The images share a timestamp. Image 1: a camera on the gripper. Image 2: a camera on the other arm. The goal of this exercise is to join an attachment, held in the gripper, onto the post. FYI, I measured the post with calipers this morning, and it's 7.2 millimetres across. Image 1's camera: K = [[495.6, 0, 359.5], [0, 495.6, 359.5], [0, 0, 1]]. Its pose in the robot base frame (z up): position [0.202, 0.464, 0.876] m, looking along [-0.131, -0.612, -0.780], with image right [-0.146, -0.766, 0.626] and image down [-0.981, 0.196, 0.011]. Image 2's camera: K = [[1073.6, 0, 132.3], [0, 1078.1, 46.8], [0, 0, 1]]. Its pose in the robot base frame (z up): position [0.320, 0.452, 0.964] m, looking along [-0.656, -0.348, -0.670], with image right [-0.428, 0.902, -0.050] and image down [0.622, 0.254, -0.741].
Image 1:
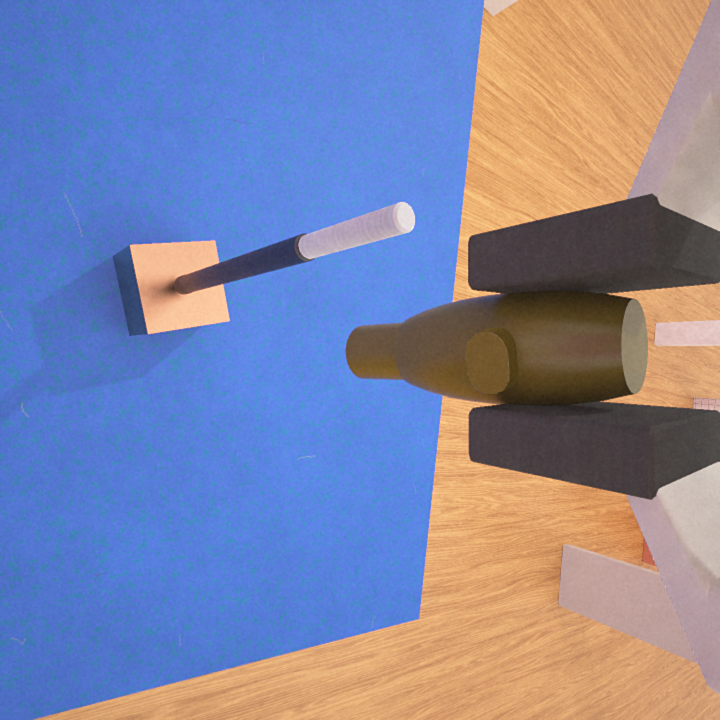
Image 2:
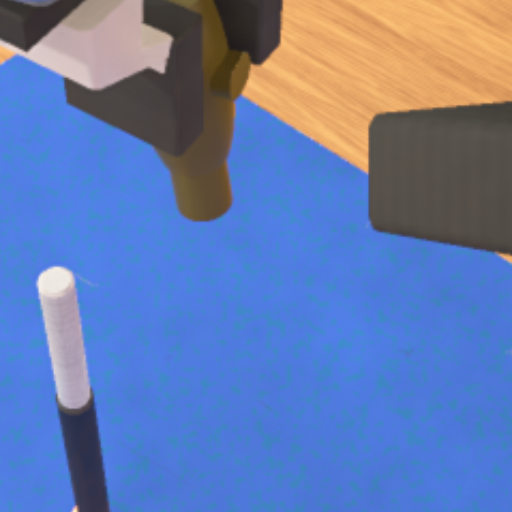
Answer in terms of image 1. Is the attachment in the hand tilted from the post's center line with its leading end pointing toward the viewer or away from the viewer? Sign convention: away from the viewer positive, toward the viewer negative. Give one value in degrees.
-8

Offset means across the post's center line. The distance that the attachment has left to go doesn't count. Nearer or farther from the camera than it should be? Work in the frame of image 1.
nearer

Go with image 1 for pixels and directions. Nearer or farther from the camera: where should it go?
farther

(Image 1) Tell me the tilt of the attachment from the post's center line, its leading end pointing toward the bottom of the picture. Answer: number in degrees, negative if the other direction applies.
-1

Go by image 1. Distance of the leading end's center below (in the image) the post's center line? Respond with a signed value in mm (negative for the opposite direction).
28

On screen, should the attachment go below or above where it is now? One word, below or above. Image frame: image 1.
above
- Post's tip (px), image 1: (406, 216)
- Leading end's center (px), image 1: (363, 352)
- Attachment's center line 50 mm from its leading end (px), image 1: (612, 346)
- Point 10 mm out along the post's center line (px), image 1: (438, 207)
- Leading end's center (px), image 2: (204, 201)
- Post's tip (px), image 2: (55, 279)
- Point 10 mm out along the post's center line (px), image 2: (50, 248)
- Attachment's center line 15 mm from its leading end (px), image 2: (194, 148)
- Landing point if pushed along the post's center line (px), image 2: (204, 204)
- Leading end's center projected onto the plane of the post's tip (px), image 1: (360, 352)
